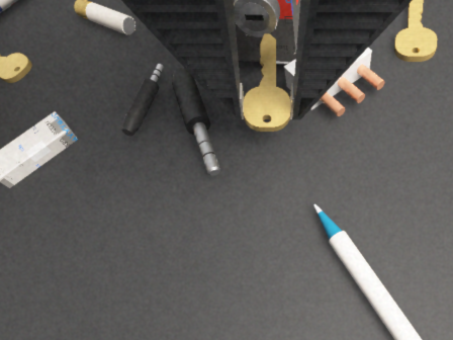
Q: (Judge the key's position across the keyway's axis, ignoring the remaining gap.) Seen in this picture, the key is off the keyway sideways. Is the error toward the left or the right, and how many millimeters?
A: Toward the right, 7.9 mm

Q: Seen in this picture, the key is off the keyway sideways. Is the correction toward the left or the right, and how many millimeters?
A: Toward the left, 7.9 mm

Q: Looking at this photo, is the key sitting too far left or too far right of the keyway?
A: It's sitting too far right.

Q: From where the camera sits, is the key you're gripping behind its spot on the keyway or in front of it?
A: Behind

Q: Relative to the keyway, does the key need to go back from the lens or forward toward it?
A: Forward toward the lens, 4.2 mm.

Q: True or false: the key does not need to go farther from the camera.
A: True

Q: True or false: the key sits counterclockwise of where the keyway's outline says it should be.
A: False.

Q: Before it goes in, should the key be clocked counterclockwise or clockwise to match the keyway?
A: counterclockwise

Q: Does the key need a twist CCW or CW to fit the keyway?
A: It needs a 9.5° twist CCW.

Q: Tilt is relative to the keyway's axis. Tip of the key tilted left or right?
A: Left

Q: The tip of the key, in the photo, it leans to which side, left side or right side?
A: left

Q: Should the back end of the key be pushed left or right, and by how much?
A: Left, 14.6°
